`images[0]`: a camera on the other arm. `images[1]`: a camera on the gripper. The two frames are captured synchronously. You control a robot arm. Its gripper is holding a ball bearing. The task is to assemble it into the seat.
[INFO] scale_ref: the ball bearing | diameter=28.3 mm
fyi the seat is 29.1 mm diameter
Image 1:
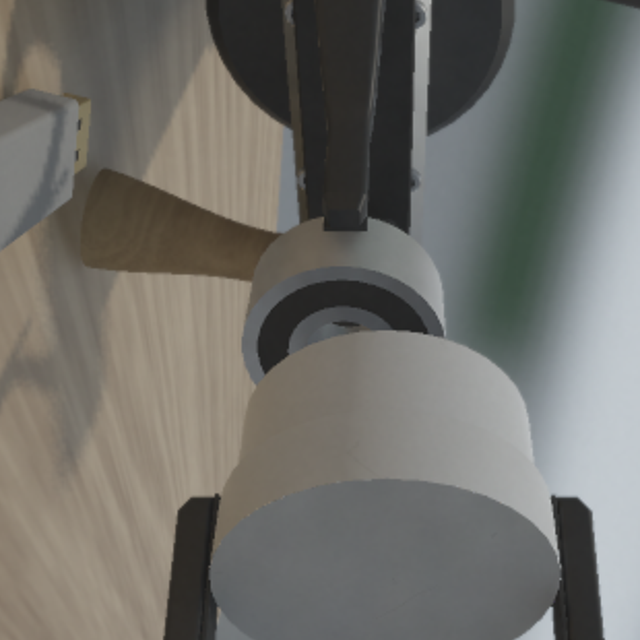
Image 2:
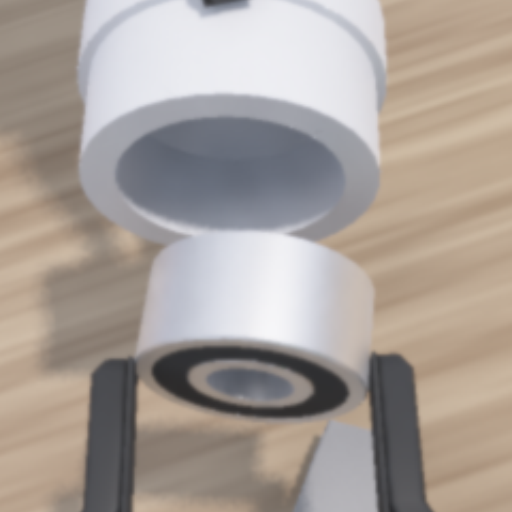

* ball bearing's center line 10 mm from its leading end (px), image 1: (347, 310)
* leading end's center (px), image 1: (344, 352)
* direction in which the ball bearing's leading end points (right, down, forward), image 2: [0.11, -0.88, 0.46]
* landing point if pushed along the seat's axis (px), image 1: (341, 413)
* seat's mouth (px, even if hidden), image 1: (387, 434)
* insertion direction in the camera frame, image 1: [0.03, 0.73, -0.68]
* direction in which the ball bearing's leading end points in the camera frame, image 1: [0.04, 0.66, -0.75]

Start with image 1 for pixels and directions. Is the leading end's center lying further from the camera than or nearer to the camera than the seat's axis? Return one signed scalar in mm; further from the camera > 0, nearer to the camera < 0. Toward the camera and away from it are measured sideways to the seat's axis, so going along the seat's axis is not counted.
-4
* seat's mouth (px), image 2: (230, 184)

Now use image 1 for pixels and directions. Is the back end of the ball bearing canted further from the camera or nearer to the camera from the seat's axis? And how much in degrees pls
6° further
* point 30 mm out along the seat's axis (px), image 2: (224, 410)
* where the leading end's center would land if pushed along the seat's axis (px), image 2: (263, 208)
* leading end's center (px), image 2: (262, 286)

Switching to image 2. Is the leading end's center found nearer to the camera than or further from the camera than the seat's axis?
further

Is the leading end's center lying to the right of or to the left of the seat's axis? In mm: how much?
4 mm right

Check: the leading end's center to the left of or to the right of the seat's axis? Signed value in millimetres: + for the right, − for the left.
4
